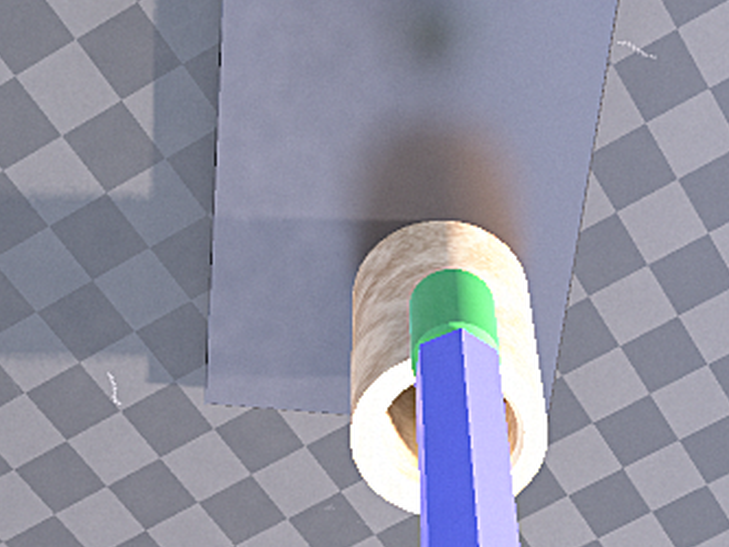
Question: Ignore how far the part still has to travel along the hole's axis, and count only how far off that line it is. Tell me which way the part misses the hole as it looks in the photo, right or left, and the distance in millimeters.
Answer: Right, 1.2 millimeters
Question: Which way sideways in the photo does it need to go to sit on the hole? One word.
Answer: left
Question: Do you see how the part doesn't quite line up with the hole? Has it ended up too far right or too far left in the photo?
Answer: It's ended up too far right.
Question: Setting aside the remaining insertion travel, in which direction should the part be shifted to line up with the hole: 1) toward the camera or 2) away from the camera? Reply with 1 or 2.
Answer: 2
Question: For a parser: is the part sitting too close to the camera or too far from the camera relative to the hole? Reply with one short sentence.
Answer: It is too close to the camera.
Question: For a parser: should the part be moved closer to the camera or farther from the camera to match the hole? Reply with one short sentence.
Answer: It should be moved farther from the camera.
